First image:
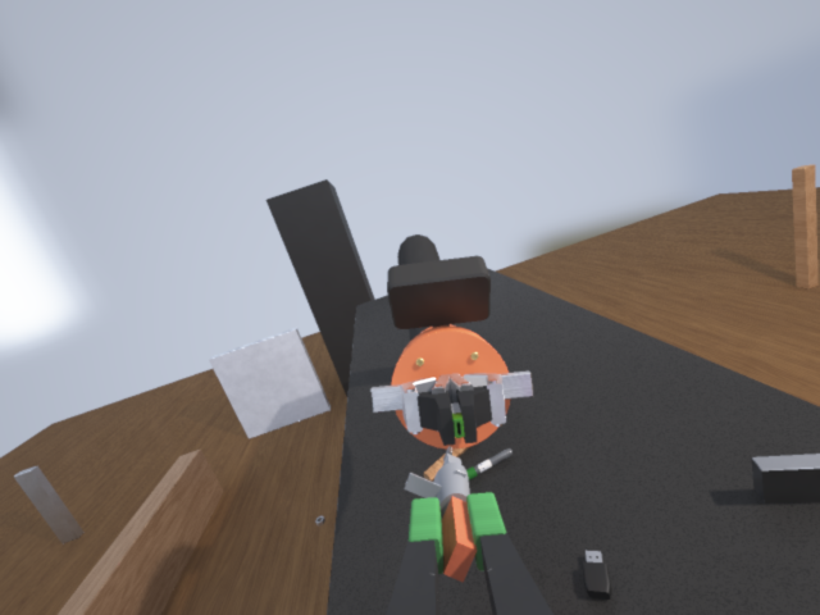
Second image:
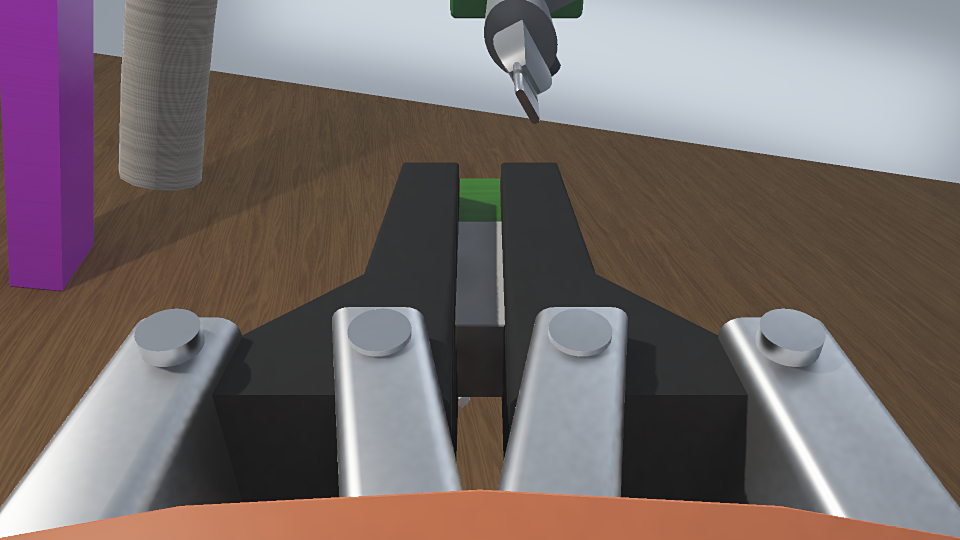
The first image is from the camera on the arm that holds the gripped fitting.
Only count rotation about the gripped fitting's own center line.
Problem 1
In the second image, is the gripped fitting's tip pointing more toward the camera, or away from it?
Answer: toward

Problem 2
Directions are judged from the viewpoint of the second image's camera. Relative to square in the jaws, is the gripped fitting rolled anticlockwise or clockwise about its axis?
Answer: anticlockwise
